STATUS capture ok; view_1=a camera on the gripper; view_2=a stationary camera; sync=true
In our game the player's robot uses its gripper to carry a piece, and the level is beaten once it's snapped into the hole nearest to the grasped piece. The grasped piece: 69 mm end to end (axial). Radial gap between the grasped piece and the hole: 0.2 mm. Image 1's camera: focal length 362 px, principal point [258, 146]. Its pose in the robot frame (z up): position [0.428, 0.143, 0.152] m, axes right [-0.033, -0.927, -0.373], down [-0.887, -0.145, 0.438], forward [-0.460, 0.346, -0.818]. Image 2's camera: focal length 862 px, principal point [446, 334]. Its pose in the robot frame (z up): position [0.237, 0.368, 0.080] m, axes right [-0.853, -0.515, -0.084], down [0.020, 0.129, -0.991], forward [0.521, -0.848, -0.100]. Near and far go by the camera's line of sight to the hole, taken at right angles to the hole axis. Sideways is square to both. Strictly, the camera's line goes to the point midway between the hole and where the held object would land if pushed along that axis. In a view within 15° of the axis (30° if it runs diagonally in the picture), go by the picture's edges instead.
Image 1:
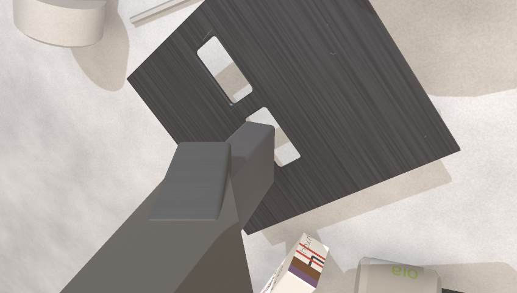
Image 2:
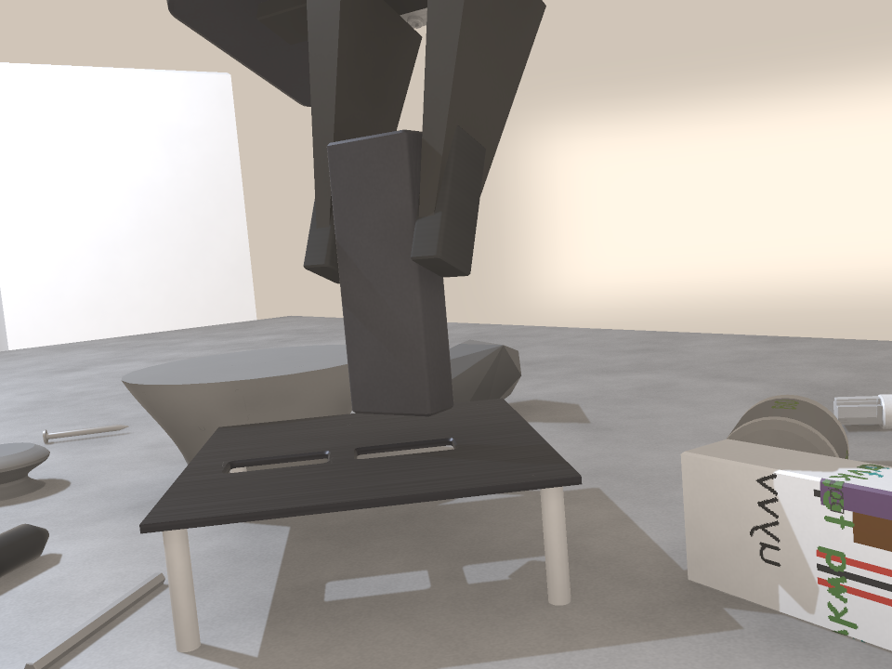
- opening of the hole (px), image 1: [271, 139]
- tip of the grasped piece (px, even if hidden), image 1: [260, 152]
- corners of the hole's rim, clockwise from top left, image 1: [242, 120], [264, 106], [301, 158], [278, 169]
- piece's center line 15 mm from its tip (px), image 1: [244, 171]
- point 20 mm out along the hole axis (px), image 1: [252, 162]
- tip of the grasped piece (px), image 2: [402, 410]
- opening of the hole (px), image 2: [405, 448]
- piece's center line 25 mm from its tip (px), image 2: [394, 313]
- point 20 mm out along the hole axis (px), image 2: [398, 371]
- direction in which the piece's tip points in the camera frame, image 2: [0.08, 0.99, 0.10]
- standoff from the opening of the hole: 0.0101 m
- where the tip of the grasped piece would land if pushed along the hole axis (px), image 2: [406, 449]
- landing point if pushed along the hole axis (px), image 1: [269, 140]
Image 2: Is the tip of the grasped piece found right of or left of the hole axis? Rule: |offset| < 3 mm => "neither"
neither
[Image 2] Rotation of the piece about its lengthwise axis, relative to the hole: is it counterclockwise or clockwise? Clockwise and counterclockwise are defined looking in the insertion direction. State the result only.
clockwise
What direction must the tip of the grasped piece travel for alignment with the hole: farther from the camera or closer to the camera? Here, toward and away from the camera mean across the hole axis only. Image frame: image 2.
farther
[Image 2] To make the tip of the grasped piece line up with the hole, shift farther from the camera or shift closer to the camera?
farther
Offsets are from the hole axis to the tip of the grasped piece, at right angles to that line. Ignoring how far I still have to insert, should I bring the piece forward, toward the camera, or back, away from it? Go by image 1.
I should bring it forward.
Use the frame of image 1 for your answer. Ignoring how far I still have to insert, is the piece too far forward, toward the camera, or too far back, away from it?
It's too far back.
